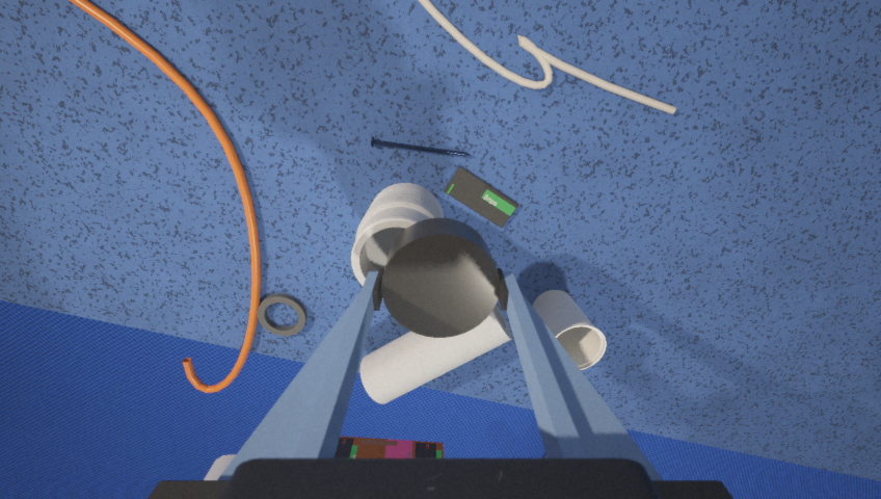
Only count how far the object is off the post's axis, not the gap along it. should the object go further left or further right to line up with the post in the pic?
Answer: further left
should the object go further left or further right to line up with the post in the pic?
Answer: further left
